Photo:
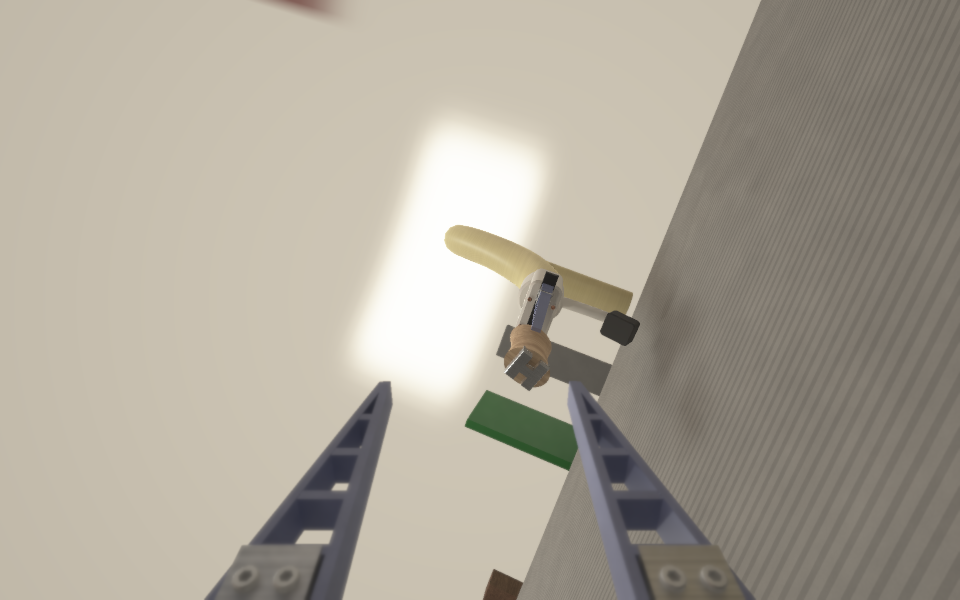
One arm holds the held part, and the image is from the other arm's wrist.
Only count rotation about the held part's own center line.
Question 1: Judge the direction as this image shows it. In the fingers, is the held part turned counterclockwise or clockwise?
Clockwise

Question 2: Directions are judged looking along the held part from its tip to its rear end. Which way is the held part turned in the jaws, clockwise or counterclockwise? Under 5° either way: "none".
Clockwise
